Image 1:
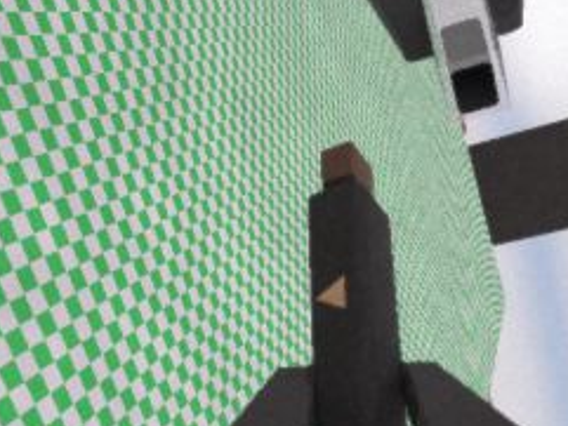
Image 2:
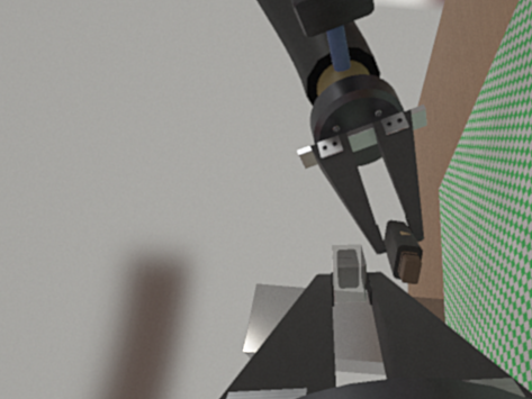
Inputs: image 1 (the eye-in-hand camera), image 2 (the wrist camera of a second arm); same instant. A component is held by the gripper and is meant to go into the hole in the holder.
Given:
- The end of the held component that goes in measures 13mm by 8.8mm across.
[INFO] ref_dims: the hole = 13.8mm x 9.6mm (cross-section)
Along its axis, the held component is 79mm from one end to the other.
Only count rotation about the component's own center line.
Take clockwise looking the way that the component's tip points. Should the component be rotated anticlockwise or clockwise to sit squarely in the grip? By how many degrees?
Clockwise, 27 degrees
